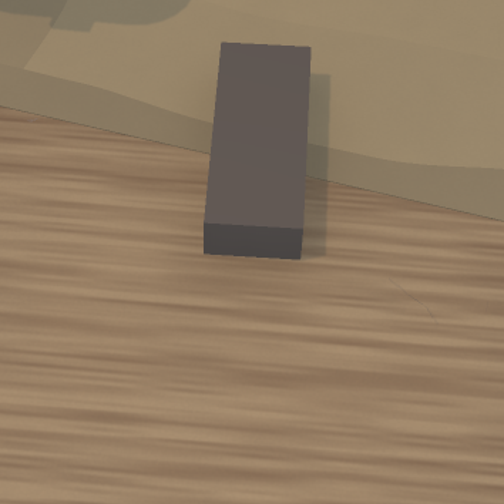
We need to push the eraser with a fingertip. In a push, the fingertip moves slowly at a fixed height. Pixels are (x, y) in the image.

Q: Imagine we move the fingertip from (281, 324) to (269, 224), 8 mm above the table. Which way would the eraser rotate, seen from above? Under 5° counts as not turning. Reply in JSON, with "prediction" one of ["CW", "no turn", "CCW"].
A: {"prediction": "no turn"}

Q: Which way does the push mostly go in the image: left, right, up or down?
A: up
